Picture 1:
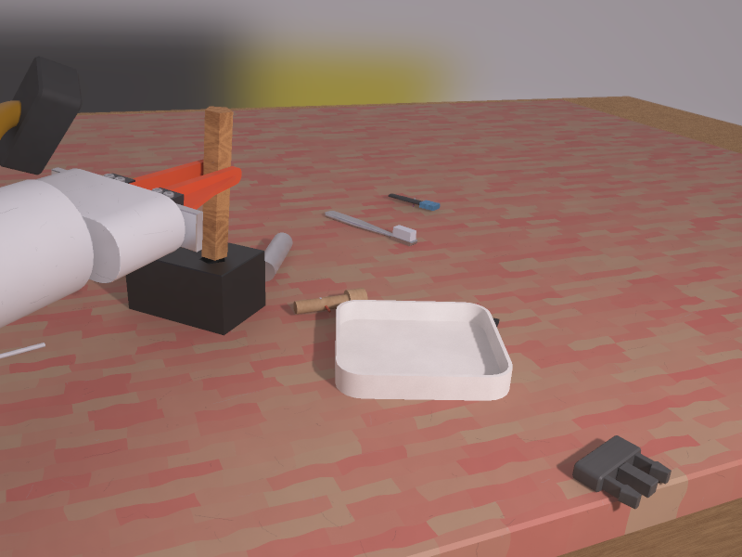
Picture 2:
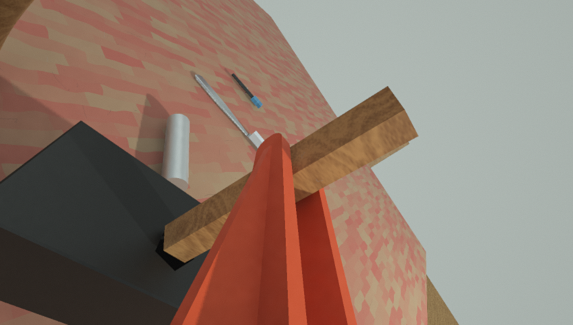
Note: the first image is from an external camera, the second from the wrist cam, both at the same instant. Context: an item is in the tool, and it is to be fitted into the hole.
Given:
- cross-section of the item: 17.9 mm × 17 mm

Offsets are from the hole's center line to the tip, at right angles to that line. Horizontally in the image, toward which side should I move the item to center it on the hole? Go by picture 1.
The left.
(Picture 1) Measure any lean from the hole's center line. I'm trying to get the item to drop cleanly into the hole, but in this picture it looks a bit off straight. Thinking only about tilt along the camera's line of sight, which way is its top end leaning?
Toward the camera
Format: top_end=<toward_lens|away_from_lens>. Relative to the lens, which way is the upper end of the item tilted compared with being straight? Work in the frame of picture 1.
top_end=toward_lens
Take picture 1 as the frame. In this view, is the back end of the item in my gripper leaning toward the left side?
No
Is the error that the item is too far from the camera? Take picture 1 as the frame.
Yes
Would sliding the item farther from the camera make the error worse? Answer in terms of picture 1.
Yes
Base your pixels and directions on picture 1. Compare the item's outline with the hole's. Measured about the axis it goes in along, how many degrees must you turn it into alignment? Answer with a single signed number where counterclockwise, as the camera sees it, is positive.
-20.5 degrees
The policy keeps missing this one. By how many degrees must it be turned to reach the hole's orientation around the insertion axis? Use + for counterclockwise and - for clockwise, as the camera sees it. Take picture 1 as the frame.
-20.5°
